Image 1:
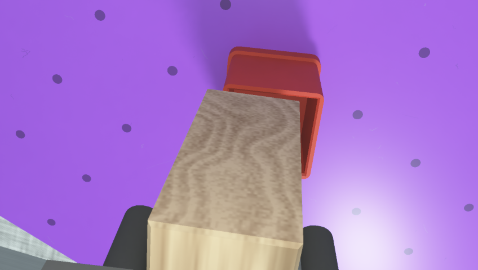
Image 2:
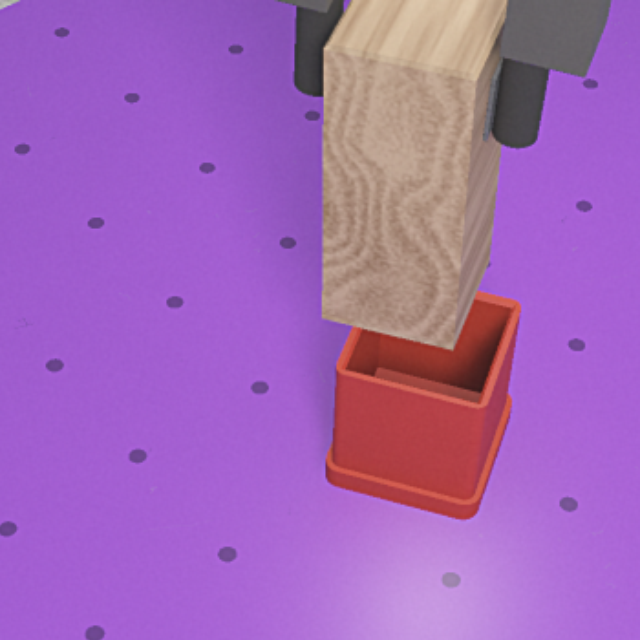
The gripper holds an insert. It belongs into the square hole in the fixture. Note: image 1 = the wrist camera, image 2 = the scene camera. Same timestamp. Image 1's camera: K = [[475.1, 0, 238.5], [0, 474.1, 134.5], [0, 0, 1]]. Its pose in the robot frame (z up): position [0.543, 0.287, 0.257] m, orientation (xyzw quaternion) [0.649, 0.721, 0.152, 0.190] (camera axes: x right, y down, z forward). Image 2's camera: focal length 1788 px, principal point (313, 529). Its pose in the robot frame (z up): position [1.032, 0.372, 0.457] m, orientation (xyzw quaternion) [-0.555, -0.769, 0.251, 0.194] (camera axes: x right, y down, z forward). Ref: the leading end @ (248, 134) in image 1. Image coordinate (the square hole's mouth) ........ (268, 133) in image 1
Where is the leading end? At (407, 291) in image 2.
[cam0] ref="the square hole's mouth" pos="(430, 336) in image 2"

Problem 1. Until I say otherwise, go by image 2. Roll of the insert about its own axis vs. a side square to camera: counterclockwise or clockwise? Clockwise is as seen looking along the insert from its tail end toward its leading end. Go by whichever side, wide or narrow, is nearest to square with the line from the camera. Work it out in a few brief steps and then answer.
Across its leading end, its midline runs from (347, 277) to (467, 306)
Square to the camera, that would run from (344, 288) to (470, 295)
So it's rolled about 15° clockwise
=> Clockwise
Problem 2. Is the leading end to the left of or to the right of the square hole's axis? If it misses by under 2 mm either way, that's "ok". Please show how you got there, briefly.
Leading end at (407, 291), square hole at (430, 336)
Gap along the axis ≈ 12.0 mm
Pushed straight in, it lands at (404, 318)
Its miss has a component of 27.0 px left
Scale that way ≈ 3.19 px/mm
Offset = 27.0 / 3.19 = 8.5 mm
=> Left
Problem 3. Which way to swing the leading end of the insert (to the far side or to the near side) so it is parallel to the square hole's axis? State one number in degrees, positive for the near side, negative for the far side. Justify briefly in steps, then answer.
If it were straight, the insert would be seen about 45° from end-on
It's seen about 46° from end-on
Its tail end leans 46 - 45 = 1° to the far side, so its leading end points to the near side
=> -1
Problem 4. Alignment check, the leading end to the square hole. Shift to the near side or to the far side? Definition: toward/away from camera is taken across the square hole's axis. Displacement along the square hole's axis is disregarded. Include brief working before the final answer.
Image 2: leading end at (407, 291), square hole at (430, 336)
Image 1: leading end at (248, 134), square hole at (268, 133)
Let g be the gap along the axis, d the offset away from image 2's camera, and s the offset to the right in image 2
s ≈ -8.5 mm
In image 2 it looks 12.9 mm out along the axis: 0.69 g + 0.73 d + 0.01 s = 12.9
In image 1 it looks 0.9 mm out along the axis: 0.46 g - 0.88 d - 0.12 s = 0.9
Solving: g = 12.0 mm, d = 6.4 mm
=> Near side
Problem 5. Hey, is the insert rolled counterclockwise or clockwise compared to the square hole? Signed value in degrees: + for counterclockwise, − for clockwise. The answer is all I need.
-1
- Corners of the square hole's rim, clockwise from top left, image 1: (229, 89), (317, 99), (304, 174), (222, 165)
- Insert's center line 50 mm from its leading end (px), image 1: (236, 193)
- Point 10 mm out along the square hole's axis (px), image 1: (267, 143)
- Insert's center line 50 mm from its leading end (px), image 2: (414, 165)
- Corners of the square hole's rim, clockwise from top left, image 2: (384, 274), (512, 305), (478, 401), (345, 367)
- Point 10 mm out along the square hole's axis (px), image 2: (432, 313)
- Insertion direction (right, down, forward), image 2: [-0.02, 0.60, 0.80]
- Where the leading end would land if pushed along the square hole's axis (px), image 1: (249, 123)
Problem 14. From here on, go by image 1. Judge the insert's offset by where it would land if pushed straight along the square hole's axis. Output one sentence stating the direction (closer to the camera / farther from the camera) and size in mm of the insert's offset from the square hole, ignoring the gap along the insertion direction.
The insert is 4.9 mm closer to the camera.
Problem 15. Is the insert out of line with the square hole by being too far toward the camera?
Yes
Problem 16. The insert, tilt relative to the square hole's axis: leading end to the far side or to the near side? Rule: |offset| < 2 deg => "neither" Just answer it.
neither
